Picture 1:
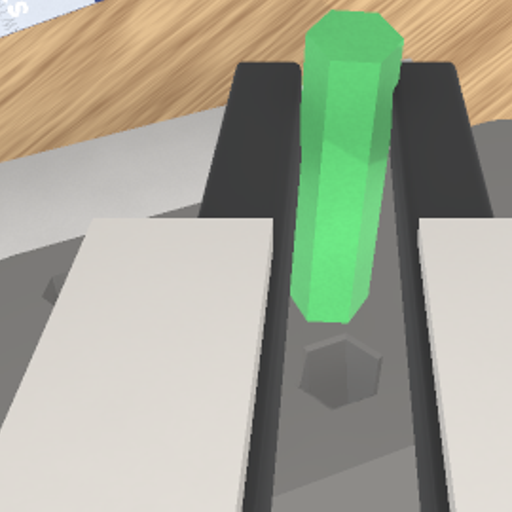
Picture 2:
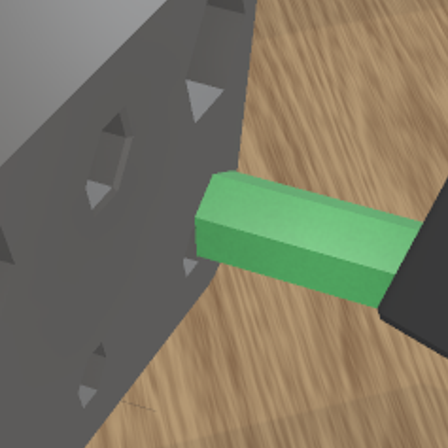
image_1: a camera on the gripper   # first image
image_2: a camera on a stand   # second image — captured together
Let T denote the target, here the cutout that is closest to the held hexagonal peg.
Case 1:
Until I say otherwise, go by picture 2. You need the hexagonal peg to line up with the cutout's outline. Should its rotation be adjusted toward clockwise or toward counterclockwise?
It should be adjusted toward counterclockwise.
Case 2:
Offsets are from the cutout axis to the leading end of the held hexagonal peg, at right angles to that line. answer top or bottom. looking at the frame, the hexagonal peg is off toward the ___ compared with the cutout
bottom
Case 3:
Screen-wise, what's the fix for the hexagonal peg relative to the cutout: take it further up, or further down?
Take it further up on the screen.
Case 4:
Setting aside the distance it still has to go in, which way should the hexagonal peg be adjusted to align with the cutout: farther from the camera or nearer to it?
Nearer
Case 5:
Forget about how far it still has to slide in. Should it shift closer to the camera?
Yes
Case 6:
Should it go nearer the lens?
Yes
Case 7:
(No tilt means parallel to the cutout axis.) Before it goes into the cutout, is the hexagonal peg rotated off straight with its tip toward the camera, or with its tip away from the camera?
It's rotated with its tip away from the camera.
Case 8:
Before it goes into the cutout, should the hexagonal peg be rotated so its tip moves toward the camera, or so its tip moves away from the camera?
It should be rotated so its tip moves toward the camera.
